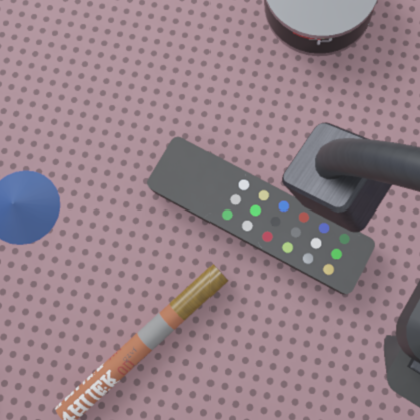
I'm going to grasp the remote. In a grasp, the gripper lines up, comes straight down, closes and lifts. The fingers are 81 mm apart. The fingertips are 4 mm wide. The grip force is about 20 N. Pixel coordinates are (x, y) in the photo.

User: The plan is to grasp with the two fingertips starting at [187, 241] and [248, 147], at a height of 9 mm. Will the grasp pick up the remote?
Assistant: Yes
